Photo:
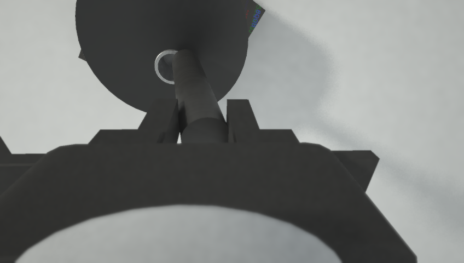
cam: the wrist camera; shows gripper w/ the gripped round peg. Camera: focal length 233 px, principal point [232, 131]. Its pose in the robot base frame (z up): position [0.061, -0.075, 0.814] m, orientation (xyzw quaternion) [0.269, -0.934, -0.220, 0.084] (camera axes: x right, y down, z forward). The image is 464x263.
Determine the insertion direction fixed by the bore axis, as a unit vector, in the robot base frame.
[0.12, 0.00, -0.99]
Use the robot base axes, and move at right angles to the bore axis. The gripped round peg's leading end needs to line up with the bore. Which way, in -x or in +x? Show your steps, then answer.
Move right ≈ -10.2 mm, along [-0.96, -0.27, -0.12]
Move away from the camera ≈ 8.1 mm, along [-0.27, 0.96, -0.03]
x: -10.2 × -0.96 + 8.1 × -0.27 = 7.6 mm
Final answer: +x
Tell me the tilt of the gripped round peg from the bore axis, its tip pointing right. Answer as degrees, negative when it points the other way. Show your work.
Tip at [185, 63]
50 mm back along its center line: [192, 86]
If it were straight, that would be at [183, 83]
The difference has a component of 9.0 px right
At about 1.55 px/mm, that's 9.0 / 1.55 = 5.8 mm
Its tail end leans asin(5.8 / 50) = 7° that way, so its tip points left
Final answer: -7
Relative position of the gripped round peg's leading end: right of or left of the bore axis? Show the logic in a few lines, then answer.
Tip at [185, 63], bore at [172, 68]
Gap along the axis ≈ 4.3 mm
Pushed straight in, it lands at [186, 61]
Its miss has a component of 12.4 px right
Scale that way ≈ 1.22 px/mm
Offset = 12.4 / 1.22 = 10.2 mm
Final answer: right
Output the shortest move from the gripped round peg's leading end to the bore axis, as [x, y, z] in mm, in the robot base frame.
[7.6, 10.5, 0.9]
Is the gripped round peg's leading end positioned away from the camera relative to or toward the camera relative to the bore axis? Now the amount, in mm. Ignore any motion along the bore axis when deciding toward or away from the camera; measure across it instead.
toward, 8.1 mm
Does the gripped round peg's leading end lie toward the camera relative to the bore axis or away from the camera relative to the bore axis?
toward
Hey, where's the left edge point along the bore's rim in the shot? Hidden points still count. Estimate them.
[157, 64]
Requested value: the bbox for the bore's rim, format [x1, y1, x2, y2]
[157, 53, 186, 81]
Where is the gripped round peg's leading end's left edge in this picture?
[172, 60]
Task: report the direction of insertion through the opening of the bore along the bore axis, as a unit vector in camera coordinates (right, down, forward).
[-0.14, -0.51, 0.85]
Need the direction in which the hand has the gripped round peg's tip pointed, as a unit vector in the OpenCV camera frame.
[-0.24, -0.54, 0.80]
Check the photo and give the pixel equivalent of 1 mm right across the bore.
1.2
